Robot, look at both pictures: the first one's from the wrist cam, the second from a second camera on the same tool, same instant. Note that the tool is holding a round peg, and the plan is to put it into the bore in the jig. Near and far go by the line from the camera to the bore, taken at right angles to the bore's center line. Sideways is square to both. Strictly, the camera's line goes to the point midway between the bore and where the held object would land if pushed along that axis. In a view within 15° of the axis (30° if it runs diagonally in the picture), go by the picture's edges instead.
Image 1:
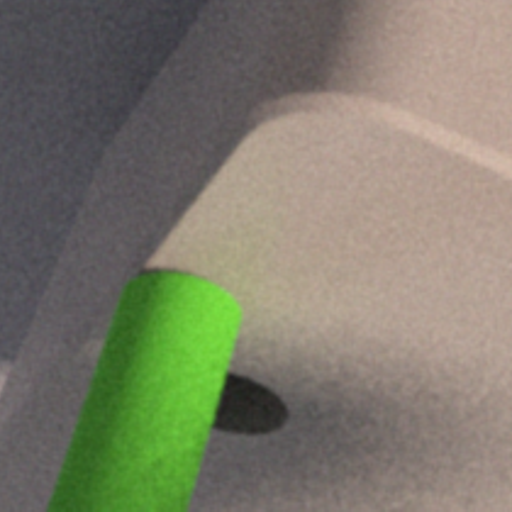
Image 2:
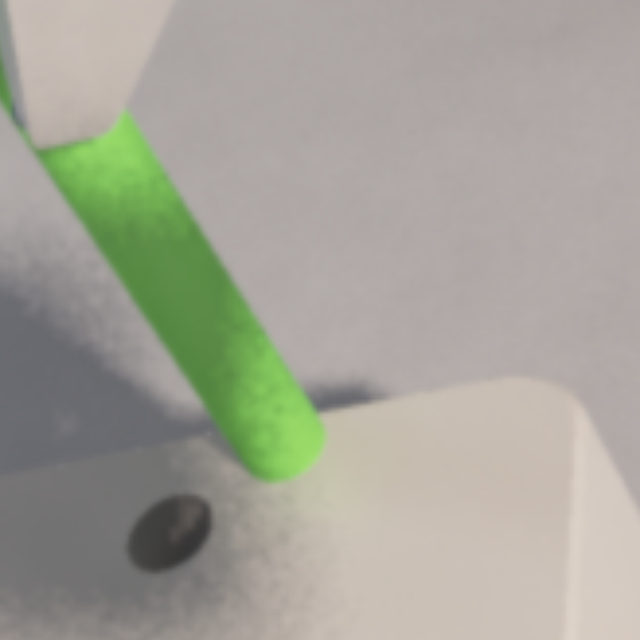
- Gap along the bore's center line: 0 mm
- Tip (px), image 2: [284, 446]
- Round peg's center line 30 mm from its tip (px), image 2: [96, 155]
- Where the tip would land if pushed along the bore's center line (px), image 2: [286, 449]

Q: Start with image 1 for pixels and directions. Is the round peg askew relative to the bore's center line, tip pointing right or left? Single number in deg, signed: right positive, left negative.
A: -3

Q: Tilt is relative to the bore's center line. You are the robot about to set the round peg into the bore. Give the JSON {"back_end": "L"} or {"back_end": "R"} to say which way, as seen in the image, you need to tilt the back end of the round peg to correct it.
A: {"back_end": "L"}

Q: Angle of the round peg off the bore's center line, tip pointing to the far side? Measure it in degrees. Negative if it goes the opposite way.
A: 2
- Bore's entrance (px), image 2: [169, 532]
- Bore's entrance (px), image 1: [228, 402]
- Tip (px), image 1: [181, 306]

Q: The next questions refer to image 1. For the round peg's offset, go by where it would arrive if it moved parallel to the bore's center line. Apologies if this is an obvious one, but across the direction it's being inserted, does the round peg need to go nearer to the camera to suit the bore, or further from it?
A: further
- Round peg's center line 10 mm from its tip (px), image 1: [124, 488]
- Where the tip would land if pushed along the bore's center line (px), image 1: [183, 301]
